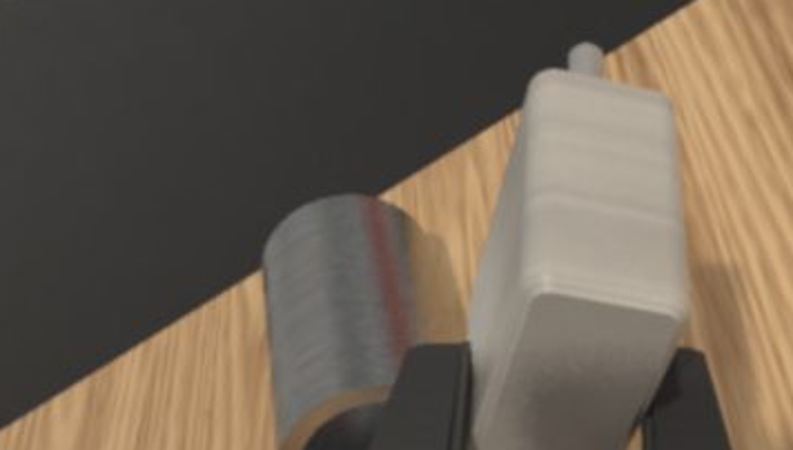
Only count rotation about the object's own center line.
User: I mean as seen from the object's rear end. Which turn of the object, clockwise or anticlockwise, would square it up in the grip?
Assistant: Anticlockwise

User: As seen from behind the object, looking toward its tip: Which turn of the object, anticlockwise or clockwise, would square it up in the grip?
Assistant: Anticlockwise

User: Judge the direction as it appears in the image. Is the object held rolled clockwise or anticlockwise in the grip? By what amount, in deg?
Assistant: 15° clockwise

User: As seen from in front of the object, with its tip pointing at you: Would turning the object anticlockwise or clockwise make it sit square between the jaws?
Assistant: Clockwise
